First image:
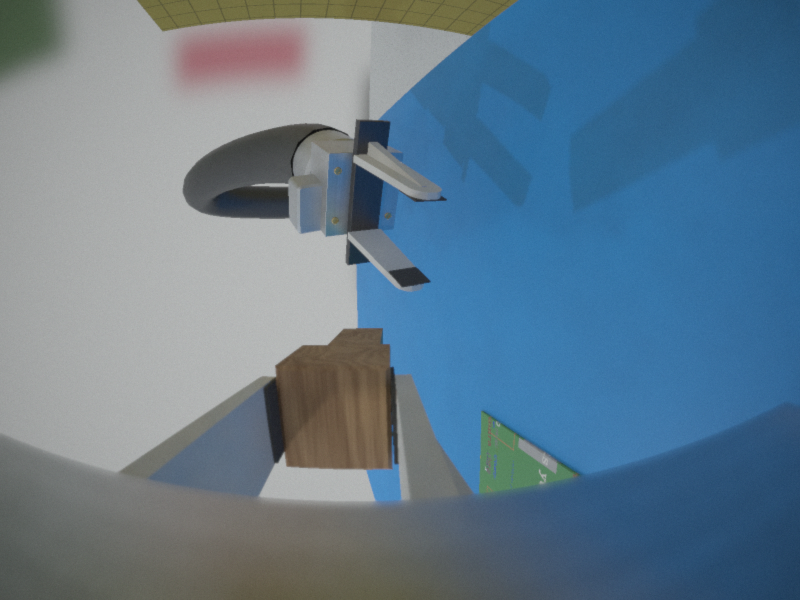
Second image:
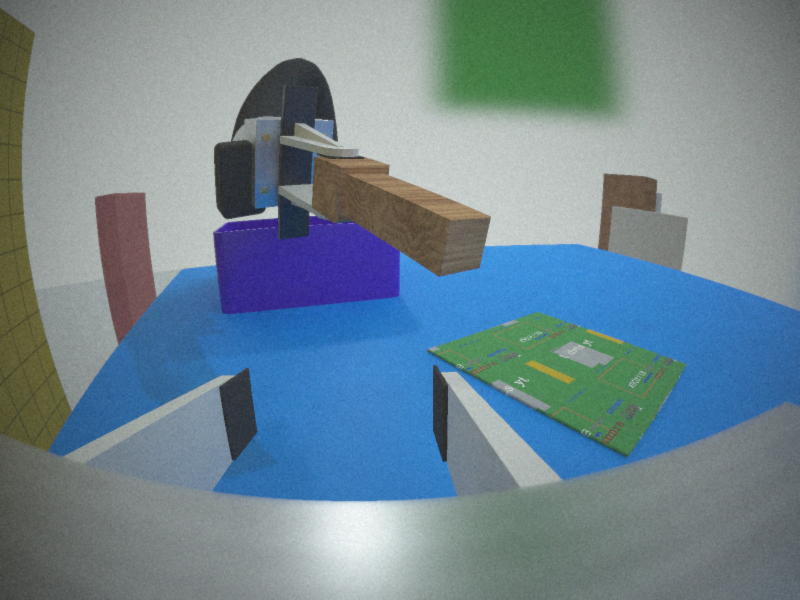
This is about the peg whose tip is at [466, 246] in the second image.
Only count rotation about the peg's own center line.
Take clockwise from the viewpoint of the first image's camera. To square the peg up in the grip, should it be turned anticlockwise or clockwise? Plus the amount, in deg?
anticlockwise, 1°
